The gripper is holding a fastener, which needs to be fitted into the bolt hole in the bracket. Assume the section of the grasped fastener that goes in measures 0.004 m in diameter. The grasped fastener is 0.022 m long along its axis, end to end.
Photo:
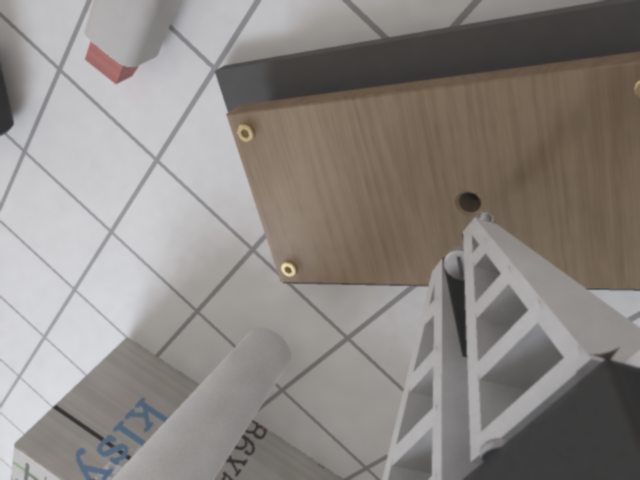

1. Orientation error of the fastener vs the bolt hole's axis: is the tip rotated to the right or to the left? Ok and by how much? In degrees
0°
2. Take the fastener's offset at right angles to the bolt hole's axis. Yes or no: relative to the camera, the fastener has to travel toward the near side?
No
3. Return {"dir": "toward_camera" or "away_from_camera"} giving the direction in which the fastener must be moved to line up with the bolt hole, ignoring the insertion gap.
{"dir": "away_from_camera"}
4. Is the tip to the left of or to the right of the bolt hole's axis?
Right
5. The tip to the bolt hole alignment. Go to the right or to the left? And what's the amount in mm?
5 mm left
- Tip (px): (485, 218)
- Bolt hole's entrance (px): (468, 203)
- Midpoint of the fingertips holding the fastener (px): (463, 248)
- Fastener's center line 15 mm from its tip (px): (469, 250)
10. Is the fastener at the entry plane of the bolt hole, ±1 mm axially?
No
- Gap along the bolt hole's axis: 5 mm
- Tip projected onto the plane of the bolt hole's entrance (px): (490, 208)
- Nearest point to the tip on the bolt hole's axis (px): (463, 213)
